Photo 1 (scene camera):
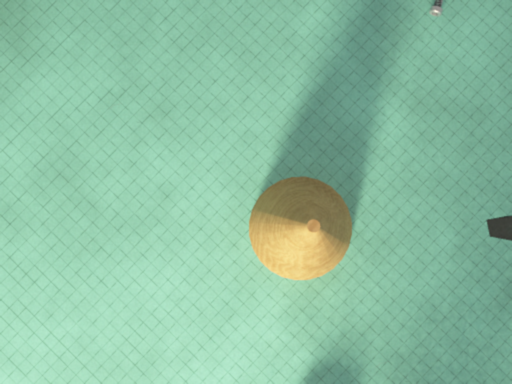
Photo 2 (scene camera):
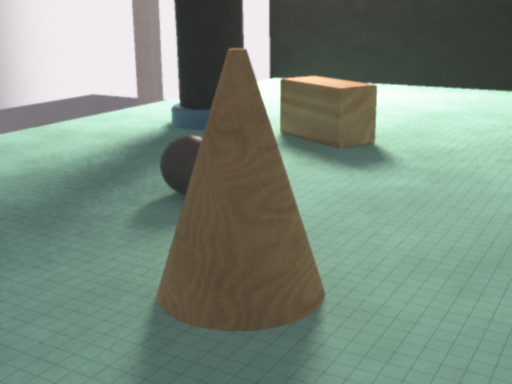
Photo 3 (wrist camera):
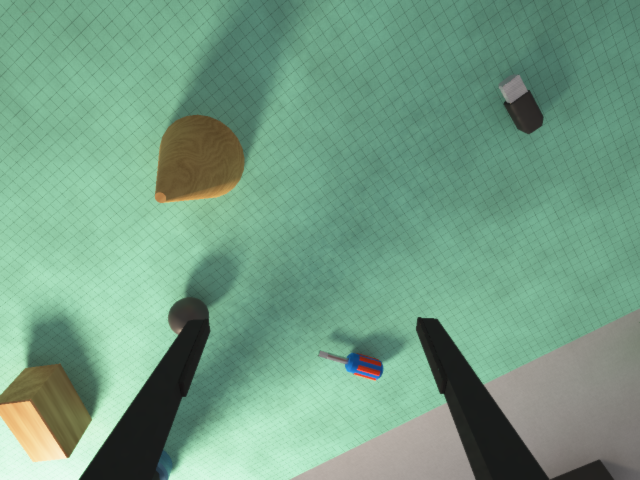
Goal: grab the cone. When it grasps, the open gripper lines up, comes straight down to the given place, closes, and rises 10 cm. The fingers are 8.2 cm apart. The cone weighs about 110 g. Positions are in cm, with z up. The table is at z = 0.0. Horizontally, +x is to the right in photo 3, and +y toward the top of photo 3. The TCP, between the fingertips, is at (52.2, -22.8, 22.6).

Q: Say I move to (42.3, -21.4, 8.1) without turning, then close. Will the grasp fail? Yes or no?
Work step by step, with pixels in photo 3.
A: Open fingertips: (116, 183) and (232, 183)
Their height above the table: 8.1 cm
Way in: clear.
The fingers overlap it by 2.6 cm from their tips.
Width at the pads: 2.3 cm
Once gripped, the pads press on it about 20° from head-on.
Weight: about 110 g
Center of mass: (193, 167), 0.2 cm horizontally from the middle of where it's gripped
The pads can hold that.
Answer: No

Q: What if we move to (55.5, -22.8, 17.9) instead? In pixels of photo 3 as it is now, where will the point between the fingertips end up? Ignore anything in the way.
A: (378, 265)

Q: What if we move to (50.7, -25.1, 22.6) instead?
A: (278, 368)

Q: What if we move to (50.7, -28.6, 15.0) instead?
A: (290, 323)

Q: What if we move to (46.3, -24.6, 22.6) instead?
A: (172, 360)

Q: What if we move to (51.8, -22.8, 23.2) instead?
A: (304, 333)

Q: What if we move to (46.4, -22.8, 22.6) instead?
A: (167, 325)

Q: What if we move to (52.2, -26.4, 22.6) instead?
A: (314, 391)

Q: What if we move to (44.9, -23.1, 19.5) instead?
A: (159, 289)
